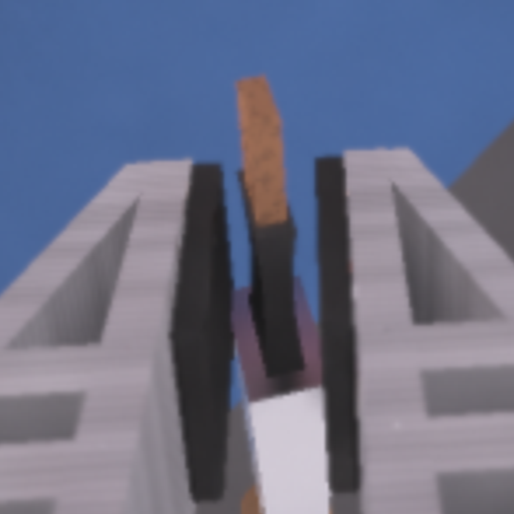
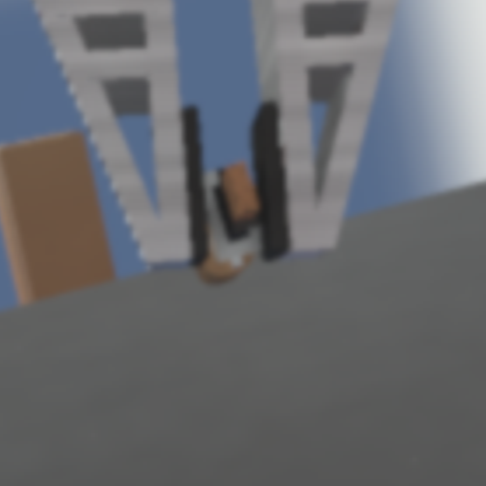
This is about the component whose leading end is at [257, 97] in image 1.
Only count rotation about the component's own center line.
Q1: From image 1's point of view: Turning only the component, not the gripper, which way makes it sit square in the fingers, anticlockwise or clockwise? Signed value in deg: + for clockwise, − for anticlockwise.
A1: 12
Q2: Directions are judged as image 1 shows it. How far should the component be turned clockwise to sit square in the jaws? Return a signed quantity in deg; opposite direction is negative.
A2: 12
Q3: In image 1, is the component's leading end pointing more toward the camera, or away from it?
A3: toward
